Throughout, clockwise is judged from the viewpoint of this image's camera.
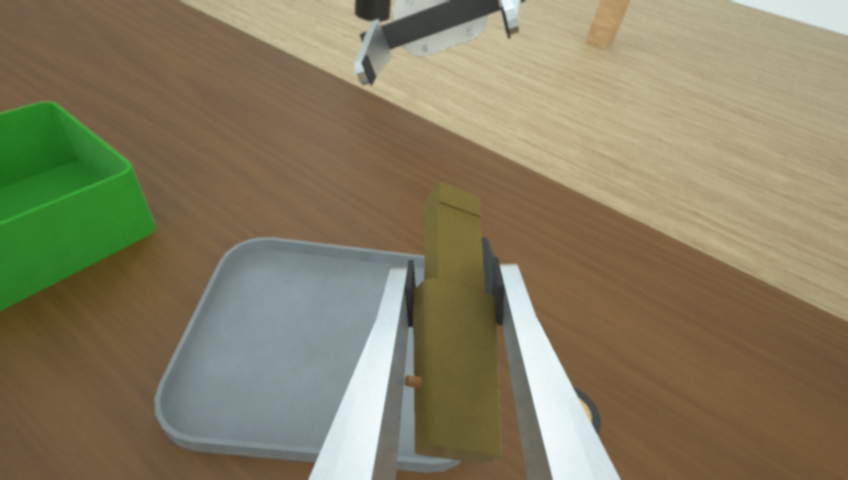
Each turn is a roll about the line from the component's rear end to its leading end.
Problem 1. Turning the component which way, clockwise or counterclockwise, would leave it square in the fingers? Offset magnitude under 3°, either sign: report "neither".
counterclockwise

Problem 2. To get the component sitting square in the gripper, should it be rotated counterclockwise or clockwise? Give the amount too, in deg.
counterclockwise, 30.9°
